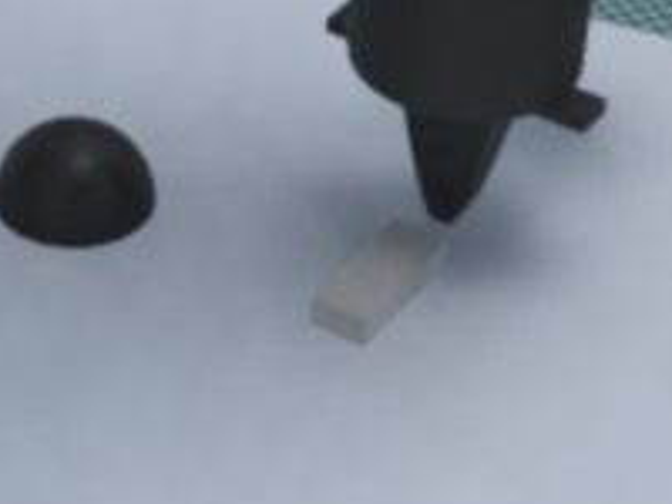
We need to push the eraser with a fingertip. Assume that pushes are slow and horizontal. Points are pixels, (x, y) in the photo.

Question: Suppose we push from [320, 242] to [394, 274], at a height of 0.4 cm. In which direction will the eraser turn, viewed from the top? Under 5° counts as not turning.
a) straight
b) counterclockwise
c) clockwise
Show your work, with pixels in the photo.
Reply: In the photo, it goes mostly right.
The center of mass is at [379, 281].
The push's line passes above the center of mass.
Pushing right, above the center of mass, turns it clockwise.
Answer: c
